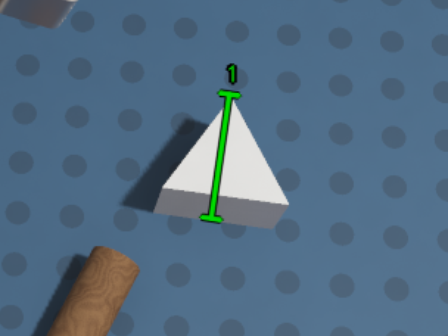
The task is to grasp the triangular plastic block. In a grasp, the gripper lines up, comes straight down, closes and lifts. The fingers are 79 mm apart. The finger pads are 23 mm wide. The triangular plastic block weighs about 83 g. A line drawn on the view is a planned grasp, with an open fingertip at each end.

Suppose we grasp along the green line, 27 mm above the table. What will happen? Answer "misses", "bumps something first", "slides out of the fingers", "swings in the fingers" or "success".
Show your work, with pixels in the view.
Open fingertips: (211, 218) and (229, 94)
Way in: clear.
The fingers overlap it by 15 mm from their tips.
Width at the pads: 60 mm
Once gripped, the pads press on it head-on.
Weight: about 83 g
Center of mass: (220, 176), 10 mm horizontally from the middle of where it's gripped
The pads can hold that.
Answer: success
